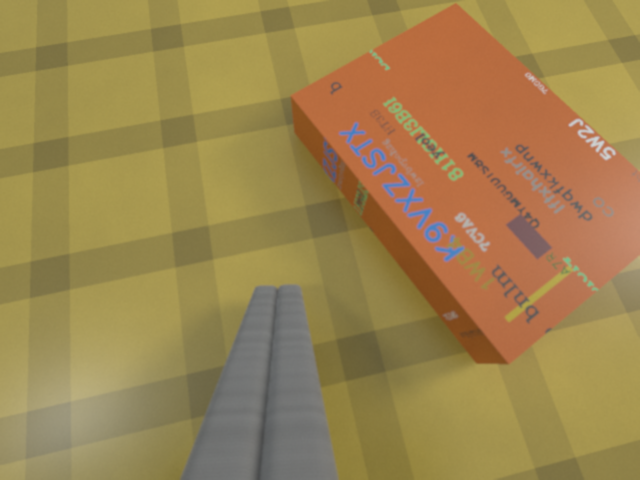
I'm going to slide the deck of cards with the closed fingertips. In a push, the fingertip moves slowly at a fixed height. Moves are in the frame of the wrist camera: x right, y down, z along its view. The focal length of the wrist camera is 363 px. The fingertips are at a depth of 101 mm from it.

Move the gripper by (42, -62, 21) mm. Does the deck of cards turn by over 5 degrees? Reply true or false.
true

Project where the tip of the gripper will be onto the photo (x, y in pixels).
(412, 102)

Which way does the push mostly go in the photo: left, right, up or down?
up

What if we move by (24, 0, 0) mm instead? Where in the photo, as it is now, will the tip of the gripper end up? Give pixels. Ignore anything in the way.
(366, 296)

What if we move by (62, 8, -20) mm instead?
(548, 344)
